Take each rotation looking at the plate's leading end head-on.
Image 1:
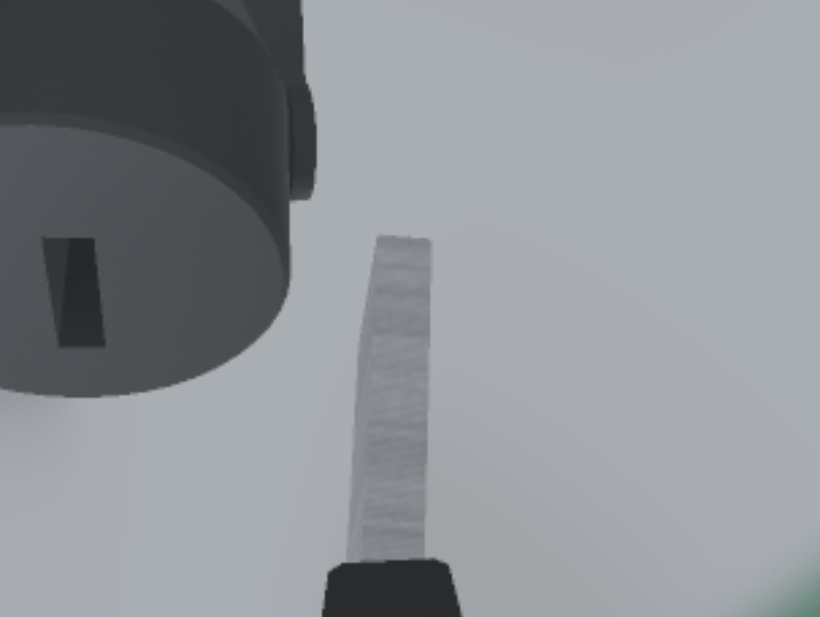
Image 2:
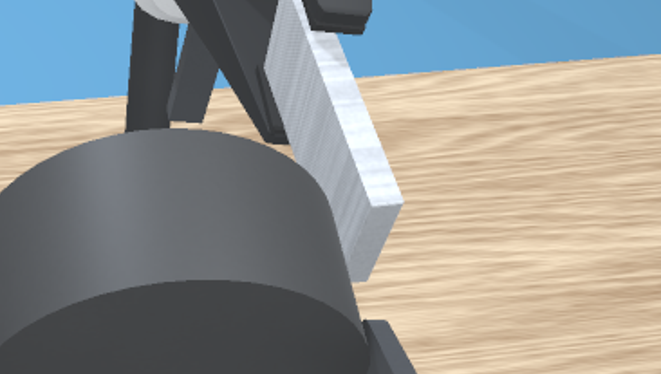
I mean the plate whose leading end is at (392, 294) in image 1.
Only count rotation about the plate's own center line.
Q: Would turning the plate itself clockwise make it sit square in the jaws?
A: Yes

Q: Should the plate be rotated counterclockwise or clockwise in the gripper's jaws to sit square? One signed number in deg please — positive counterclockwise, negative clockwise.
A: -7

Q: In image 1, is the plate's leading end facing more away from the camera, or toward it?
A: Away
